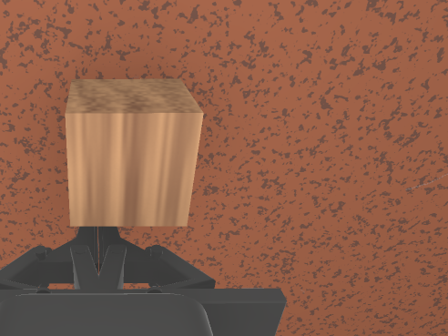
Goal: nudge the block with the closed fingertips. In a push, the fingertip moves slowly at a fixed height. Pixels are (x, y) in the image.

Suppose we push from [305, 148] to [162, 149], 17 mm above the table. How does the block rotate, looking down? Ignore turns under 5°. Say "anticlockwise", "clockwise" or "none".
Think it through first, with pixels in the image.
In the image, it goes mostly left.
The center of mass is at [127, 149].
The push's line passes through the center of mass.
Pushing left, through the center of mass, slides it with almost no turn.
Answer: none
